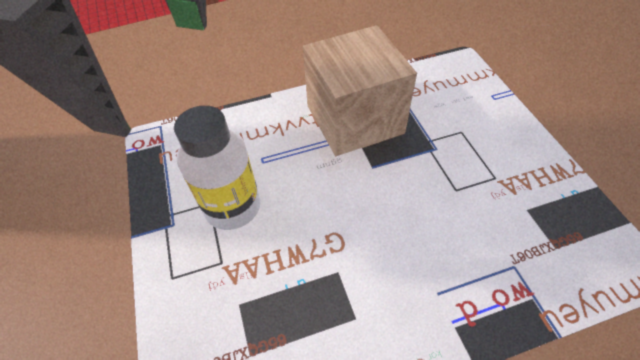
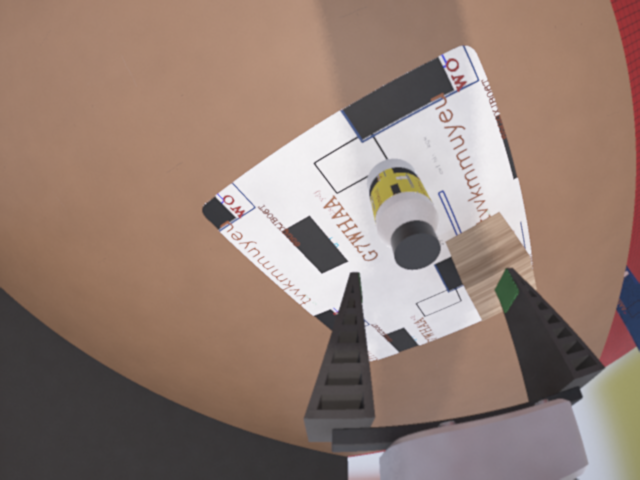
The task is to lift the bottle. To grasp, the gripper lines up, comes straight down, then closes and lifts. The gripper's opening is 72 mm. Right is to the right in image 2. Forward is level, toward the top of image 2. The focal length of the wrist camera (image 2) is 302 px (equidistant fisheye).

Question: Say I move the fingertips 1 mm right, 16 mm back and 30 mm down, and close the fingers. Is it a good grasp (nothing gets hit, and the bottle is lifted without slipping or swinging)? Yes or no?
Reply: No

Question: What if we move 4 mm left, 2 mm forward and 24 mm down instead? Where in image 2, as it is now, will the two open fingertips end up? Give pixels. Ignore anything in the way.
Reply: (347, 244) and (478, 243)

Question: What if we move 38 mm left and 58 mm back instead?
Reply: (285, 348) and (406, 346)

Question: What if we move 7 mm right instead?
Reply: (374, 284) and (510, 278)

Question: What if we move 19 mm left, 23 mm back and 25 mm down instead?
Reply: (317, 277) and (441, 275)
